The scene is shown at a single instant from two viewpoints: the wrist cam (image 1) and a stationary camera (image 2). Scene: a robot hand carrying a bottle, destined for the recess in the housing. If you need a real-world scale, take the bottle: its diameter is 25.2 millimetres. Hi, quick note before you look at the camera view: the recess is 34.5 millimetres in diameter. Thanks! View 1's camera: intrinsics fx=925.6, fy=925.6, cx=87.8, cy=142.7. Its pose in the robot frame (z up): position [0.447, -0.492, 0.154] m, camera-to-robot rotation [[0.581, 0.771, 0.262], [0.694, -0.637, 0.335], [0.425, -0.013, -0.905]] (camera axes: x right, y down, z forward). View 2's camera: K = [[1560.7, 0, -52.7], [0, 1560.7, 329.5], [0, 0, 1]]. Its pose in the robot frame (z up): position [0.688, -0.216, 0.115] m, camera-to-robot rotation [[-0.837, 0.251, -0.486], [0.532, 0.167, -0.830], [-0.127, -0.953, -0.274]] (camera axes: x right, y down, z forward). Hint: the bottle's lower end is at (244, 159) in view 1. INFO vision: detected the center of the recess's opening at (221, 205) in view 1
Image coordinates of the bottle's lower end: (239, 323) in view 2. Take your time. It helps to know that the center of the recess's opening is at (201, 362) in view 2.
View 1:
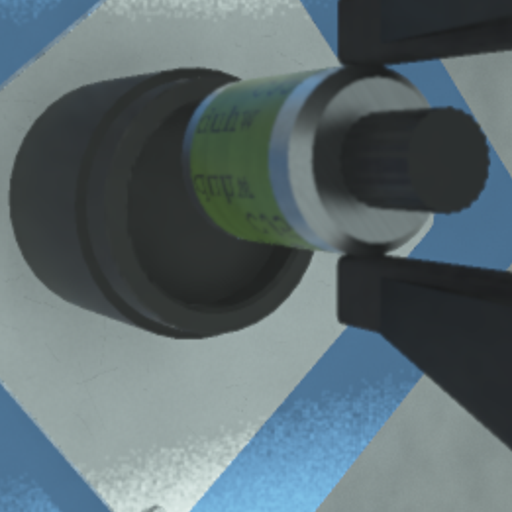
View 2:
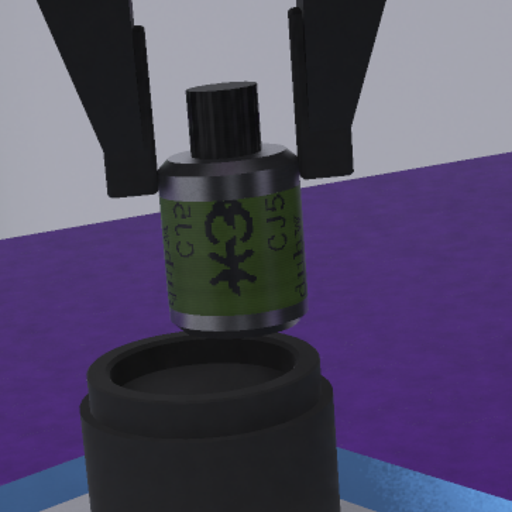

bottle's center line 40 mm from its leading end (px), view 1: (426, 160)
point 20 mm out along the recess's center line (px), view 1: (296, 211)
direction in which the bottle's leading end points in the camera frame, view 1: [-0.39, 0.01, 0.92]
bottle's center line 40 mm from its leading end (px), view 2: (222, 107)
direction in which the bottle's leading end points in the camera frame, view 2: [0.12, 0.96, 0.23]
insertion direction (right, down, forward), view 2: [0.13, 0.95, 0.27]
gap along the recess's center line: 6.9 mm
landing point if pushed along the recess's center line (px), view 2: (242, 359)
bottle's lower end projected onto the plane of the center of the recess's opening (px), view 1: (221, 159)

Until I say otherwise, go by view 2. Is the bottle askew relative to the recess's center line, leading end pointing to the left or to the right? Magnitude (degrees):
0 degrees

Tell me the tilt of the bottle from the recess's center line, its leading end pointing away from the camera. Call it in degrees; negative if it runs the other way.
-2

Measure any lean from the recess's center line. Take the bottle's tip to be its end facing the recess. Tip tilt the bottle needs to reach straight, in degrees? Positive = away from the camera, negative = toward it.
+2°

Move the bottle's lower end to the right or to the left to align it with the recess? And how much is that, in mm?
left, 7.6 mm

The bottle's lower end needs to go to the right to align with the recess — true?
no
